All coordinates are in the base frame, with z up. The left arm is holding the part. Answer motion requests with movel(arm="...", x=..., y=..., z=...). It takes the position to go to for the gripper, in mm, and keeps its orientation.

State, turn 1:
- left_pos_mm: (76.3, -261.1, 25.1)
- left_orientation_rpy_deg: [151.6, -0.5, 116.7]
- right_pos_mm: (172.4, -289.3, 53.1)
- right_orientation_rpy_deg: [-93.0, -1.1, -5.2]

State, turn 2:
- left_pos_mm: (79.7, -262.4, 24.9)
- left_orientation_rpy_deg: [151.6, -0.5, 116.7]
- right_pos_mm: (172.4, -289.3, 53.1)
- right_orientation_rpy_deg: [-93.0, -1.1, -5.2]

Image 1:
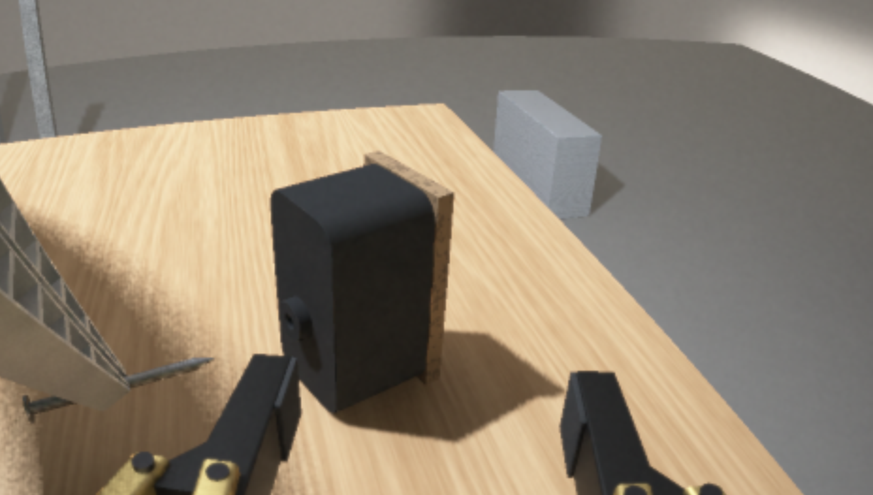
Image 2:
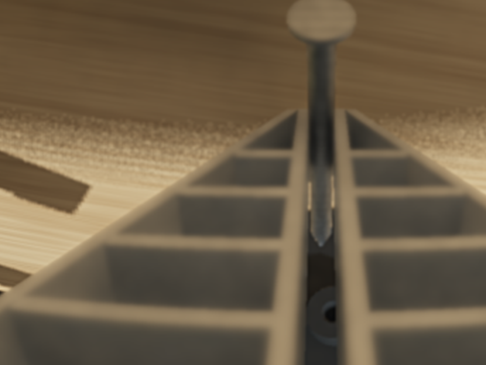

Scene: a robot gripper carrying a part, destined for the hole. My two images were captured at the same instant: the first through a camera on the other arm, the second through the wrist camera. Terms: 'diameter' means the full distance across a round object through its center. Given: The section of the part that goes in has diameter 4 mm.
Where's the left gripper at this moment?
(79.7, -262.4, 24.9)
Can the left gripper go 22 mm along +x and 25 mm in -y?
movel(arm="left", x=101.7, y=-287.4, z=24.9)
